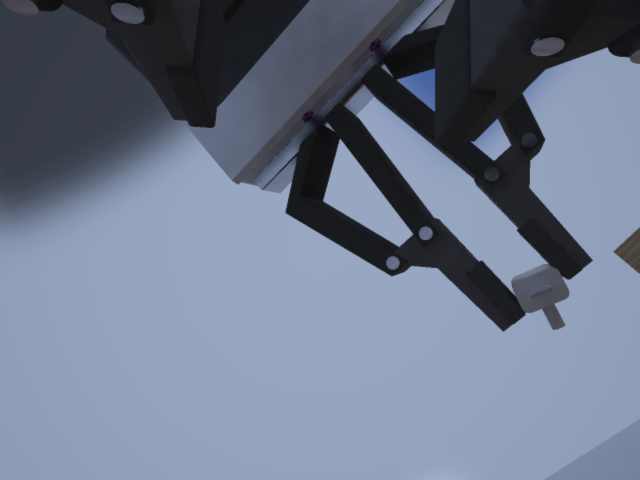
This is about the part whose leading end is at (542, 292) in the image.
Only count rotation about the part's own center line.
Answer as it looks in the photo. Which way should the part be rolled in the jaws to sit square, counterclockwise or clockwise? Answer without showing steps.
counterclockwise

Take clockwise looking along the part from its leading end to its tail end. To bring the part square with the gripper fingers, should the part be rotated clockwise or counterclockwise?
counterclockwise

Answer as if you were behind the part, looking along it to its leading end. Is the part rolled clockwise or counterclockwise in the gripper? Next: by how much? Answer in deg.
16° counterclockwise

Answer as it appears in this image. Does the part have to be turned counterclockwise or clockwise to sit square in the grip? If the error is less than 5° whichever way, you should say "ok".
counterclockwise
